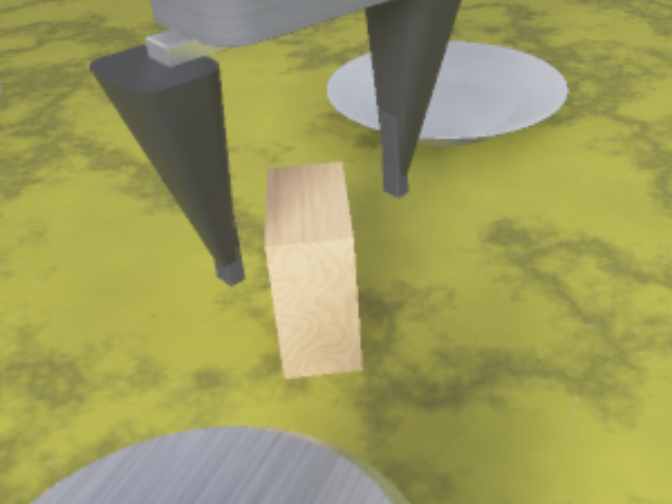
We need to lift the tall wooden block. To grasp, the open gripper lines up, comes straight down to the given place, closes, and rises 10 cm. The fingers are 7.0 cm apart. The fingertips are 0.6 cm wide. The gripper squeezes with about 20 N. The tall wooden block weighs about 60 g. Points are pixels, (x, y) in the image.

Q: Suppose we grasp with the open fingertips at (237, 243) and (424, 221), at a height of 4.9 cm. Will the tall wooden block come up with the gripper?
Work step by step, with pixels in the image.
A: Way in: clear.
The fingers overlap it by 1.2 cm from their tips.
Width at the pads: 3.0 cm
Once gripped, the pads press on it head-on.
Weight: about 60 g
Center of mass: (313, 268), 0.4 cm horizontally from the middle of where it's gripped
The pads can hold that.
Answer: Yes.
